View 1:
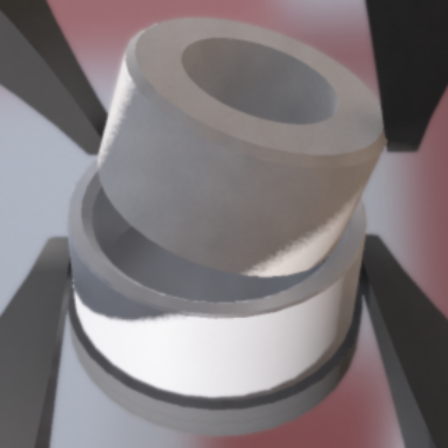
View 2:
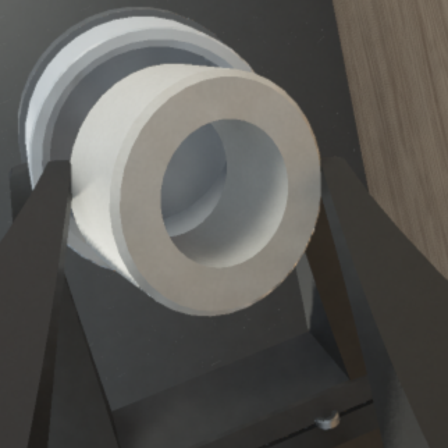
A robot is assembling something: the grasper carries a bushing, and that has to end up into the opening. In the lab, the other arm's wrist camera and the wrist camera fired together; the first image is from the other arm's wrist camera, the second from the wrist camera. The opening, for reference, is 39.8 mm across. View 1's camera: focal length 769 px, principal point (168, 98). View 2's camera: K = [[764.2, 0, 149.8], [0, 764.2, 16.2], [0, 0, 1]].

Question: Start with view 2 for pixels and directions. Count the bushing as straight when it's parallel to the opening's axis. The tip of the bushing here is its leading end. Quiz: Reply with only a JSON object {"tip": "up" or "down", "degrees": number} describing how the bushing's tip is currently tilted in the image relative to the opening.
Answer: {"tip": "down", "degrees": 6}
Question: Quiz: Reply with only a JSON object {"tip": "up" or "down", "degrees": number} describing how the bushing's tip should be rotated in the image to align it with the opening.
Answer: {"tip": "up", "degrees": 6}
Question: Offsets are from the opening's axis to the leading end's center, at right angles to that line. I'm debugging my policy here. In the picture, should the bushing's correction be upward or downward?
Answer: Upward
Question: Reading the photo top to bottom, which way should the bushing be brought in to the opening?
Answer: Toward the top
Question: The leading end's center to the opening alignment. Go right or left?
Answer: Left
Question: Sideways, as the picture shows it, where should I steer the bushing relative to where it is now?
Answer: Further left
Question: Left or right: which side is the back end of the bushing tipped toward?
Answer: Right
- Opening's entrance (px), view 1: (214, 202)
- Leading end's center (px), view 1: (221, 184)
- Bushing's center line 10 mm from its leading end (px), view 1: (240, 132)
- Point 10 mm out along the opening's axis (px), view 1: (216, 152)
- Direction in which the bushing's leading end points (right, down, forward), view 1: [-0.25, 0.84, 0.48]
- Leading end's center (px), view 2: (171, 171)
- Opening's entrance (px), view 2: (157, 153)
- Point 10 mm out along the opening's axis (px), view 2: (169, 168)
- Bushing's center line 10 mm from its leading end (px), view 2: (197, 181)
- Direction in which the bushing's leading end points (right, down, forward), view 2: [-0.42, 0.01, 0.91]
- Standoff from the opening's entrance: 5.4 mm
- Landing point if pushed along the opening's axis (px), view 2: (164, 163)
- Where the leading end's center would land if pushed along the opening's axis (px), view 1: (220, 211)
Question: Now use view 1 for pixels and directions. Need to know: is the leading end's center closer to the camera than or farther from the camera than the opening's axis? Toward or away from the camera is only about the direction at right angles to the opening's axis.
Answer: Closer
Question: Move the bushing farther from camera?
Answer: Yes
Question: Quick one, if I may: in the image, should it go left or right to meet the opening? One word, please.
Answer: left
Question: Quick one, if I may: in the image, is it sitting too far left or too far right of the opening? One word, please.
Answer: right
